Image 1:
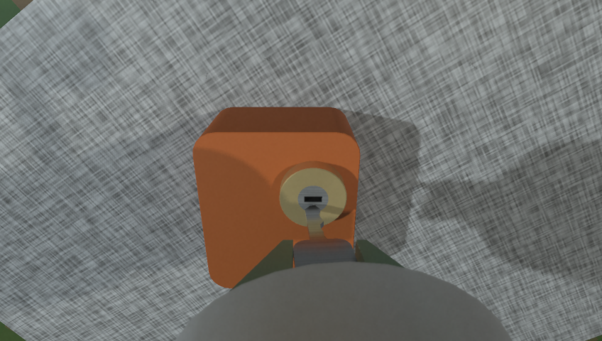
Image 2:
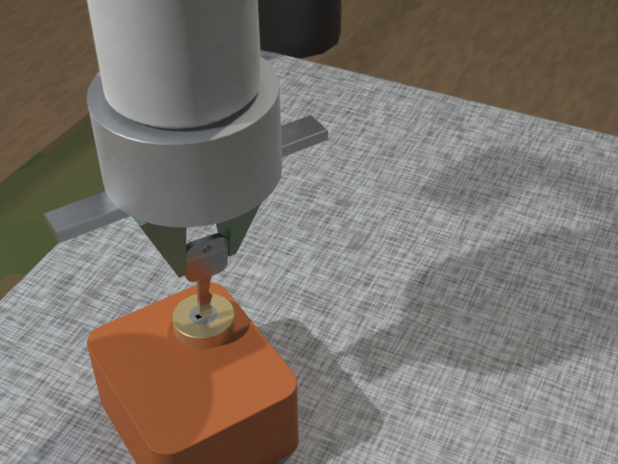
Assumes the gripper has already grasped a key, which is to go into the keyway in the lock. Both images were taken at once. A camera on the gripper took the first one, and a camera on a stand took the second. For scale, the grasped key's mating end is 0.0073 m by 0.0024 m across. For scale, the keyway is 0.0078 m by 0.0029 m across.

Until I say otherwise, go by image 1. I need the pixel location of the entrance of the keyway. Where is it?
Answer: (313, 199)

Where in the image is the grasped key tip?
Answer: (312, 207)

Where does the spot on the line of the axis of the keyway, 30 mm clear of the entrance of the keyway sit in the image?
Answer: (315, 240)

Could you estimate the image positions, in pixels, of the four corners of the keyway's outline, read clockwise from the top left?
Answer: (304, 196), (322, 196), (321, 202), (304, 202)

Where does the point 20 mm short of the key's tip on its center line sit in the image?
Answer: (318, 234)

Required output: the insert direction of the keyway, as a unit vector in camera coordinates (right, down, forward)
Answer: [0.00, -0.41, 0.91]

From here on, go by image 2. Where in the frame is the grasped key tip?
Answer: (205, 316)

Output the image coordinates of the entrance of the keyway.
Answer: (203, 314)

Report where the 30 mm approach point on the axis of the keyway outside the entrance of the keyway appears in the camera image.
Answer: (197, 268)

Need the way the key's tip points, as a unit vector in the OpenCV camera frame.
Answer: [-0.06, 0.78, 0.63]

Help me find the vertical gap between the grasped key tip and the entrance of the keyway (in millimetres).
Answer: 2 mm

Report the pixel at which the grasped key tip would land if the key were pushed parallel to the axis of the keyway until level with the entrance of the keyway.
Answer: (206, 318)

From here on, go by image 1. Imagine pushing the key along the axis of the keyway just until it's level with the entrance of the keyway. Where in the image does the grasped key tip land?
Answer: (312, 205)

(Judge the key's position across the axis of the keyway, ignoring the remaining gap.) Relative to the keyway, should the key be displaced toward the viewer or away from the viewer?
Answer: Toward the viewer

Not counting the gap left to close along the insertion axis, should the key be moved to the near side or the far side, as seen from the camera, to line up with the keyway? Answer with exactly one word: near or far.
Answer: near

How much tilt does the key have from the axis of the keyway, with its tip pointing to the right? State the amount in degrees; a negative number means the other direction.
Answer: -5

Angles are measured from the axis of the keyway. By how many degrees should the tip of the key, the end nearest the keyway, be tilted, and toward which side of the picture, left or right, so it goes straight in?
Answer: 5° to the right

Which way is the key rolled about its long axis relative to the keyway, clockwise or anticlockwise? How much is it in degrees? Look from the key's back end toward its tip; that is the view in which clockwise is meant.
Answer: 0 degrees
